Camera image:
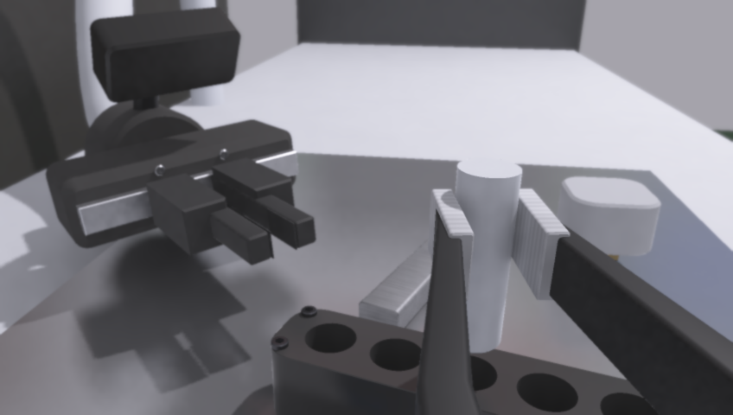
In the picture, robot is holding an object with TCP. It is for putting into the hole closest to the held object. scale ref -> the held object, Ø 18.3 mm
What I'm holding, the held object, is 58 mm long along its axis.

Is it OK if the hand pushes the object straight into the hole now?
Yes. It's lined up and straight, so push it straight in.
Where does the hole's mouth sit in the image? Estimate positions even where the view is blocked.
(468, 372)
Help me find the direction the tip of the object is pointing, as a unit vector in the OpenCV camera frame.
[-0.02, 0.92, 0.38]
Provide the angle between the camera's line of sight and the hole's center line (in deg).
53
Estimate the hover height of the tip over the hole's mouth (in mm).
13.6
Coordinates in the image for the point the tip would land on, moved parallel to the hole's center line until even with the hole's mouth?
(468, 372)
